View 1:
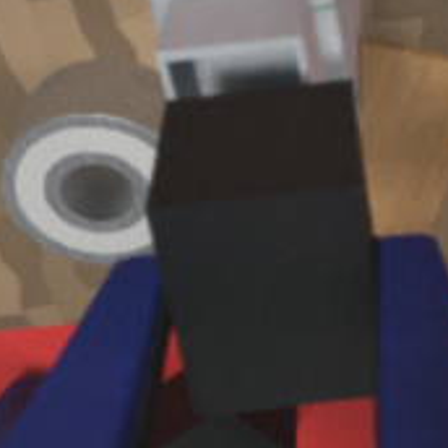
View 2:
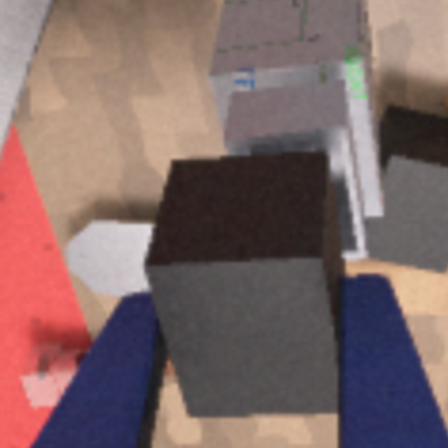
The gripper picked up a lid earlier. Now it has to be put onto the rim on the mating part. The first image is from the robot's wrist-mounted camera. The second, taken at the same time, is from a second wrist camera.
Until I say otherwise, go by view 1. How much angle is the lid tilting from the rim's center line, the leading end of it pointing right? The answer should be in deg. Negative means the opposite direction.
-2
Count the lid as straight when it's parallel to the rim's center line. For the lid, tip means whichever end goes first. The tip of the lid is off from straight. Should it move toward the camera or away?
toward
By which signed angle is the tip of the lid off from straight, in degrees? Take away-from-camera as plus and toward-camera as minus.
+4°
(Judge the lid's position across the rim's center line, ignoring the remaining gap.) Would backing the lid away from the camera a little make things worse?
Yes
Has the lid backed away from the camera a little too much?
Yes
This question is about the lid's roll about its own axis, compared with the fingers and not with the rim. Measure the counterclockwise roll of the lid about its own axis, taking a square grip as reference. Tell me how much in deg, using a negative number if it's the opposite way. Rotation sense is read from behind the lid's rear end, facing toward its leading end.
0
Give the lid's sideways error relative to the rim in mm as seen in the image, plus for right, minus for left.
+5.3 mm
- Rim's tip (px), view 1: (247, 127)
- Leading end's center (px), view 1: (277, 188)
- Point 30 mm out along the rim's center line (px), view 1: (226, 279)
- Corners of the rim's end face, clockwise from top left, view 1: (154, 52), (301, 35), (333, 196), (197, 210)
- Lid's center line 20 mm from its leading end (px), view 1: (273, 290)
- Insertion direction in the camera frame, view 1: [0.02, -0.49, 0.87]
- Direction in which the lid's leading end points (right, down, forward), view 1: [-0.02, -0.43, 0.90]
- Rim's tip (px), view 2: (297, 201)
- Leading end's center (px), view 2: (265, 231)
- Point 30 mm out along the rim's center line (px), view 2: (291, 330)
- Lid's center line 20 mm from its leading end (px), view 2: (252, 327)
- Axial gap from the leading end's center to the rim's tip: 10.6 mm
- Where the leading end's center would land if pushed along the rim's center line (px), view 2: (268, 190)
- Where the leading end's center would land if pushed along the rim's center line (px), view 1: (282, 139)
